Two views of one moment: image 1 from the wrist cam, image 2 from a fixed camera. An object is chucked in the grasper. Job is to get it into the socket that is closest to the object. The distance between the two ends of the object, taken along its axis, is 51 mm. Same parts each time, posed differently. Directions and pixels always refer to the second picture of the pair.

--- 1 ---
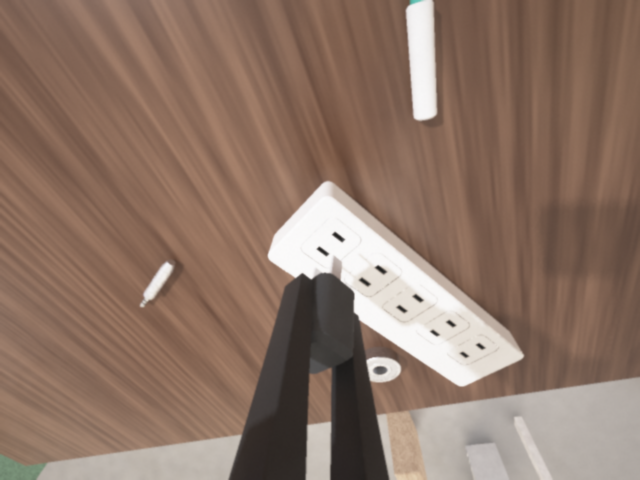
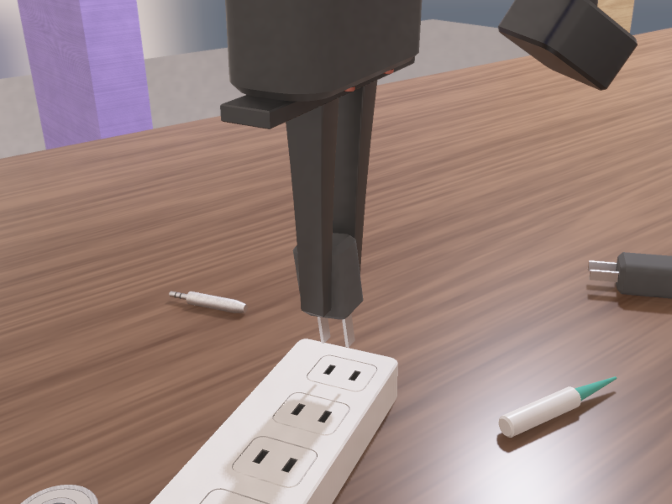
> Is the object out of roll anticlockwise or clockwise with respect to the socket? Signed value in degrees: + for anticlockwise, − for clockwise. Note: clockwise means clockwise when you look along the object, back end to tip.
-4
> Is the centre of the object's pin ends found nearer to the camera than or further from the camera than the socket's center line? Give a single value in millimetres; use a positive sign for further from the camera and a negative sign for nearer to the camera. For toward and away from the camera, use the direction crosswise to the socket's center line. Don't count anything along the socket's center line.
0.7
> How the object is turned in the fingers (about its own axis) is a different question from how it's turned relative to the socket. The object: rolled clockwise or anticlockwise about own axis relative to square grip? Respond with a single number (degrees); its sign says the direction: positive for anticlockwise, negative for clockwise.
0
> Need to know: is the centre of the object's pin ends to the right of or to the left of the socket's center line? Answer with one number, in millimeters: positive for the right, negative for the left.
-1.5
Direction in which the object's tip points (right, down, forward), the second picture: [0.12, 0.92, 0.38]

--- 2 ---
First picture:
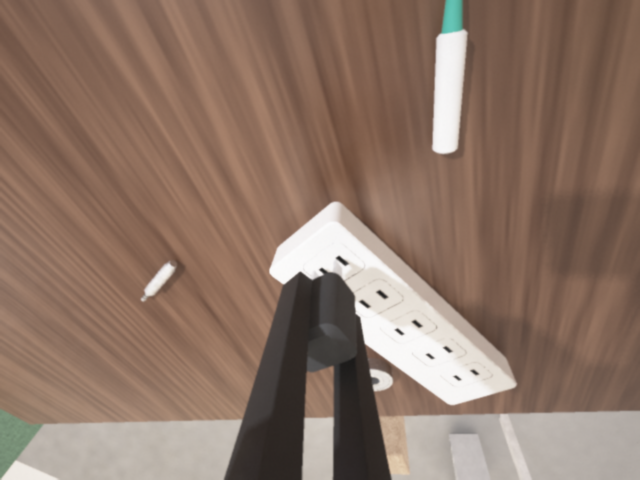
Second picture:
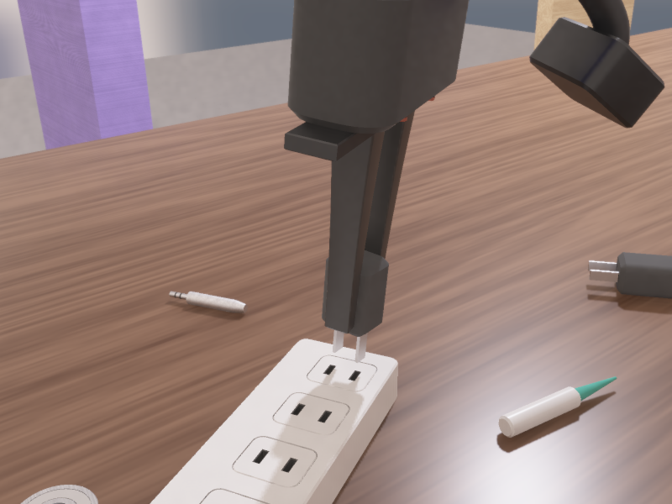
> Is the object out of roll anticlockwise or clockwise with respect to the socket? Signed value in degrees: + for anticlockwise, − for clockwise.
-12
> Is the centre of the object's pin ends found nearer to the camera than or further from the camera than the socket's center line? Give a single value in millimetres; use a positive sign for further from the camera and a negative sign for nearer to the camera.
4.1
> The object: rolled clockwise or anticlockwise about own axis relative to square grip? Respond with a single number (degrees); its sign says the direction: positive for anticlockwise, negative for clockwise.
-12
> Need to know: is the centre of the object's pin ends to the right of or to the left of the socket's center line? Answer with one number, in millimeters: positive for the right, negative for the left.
3.1
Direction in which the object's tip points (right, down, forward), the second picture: [-0.07, 0.91, 0.42]

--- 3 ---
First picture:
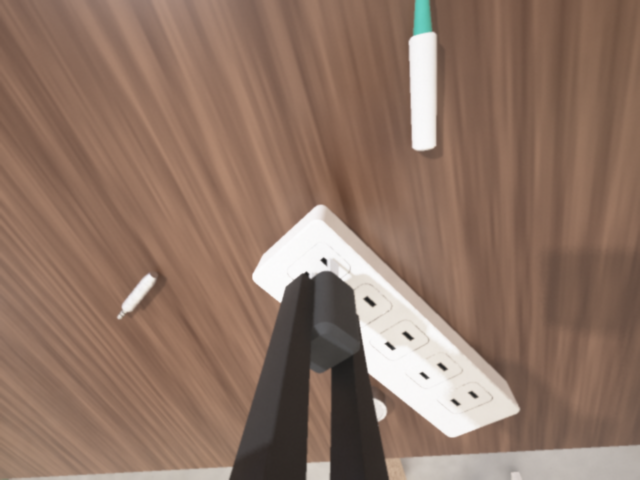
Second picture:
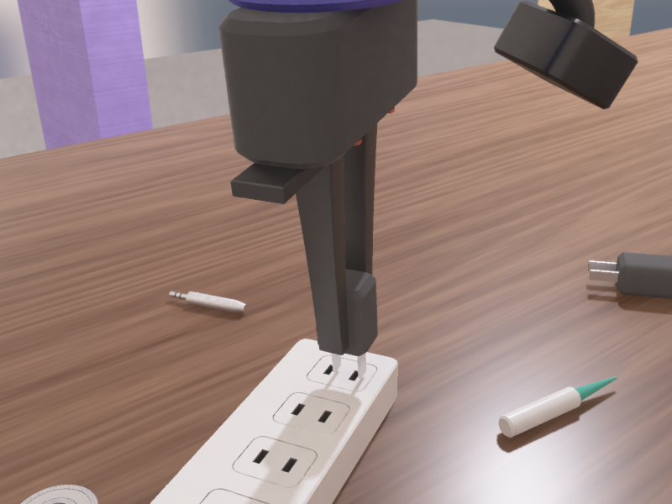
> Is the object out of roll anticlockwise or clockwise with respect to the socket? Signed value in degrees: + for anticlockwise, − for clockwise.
0
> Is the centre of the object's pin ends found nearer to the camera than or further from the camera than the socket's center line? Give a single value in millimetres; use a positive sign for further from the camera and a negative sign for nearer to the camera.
-2.0
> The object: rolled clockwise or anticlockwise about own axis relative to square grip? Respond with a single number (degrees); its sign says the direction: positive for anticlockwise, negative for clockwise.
0
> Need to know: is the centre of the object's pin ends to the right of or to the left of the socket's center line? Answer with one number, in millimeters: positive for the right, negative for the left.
3.5
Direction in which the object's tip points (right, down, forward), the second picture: [0.05, 0.86, 0.50]

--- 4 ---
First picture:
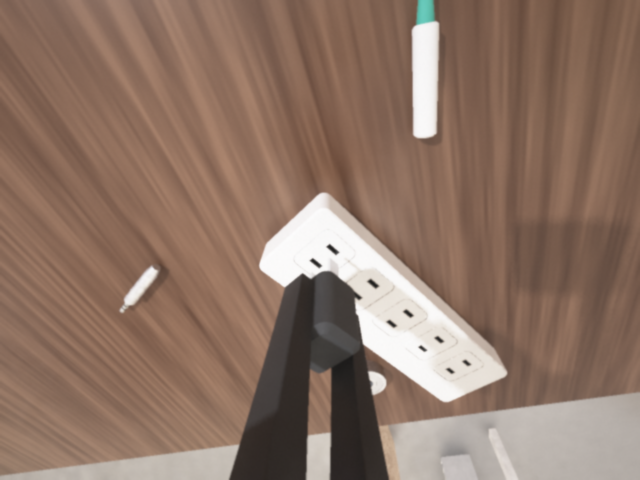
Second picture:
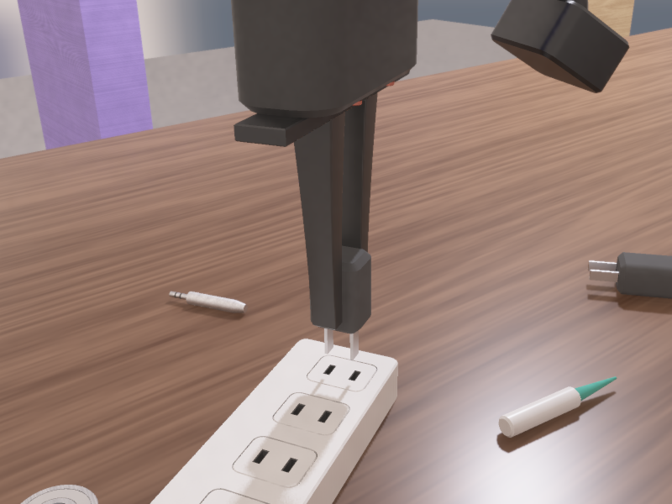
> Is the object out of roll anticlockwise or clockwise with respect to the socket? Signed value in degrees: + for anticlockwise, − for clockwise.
0
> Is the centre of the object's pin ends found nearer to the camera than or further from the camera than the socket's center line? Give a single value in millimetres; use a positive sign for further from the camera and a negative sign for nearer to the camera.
0.0
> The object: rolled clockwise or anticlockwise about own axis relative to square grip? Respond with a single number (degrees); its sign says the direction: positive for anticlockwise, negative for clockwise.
0
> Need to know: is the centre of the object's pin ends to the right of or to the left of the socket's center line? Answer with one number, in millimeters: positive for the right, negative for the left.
0.0
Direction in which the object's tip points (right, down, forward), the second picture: [0.02, 0.91, 0.42]
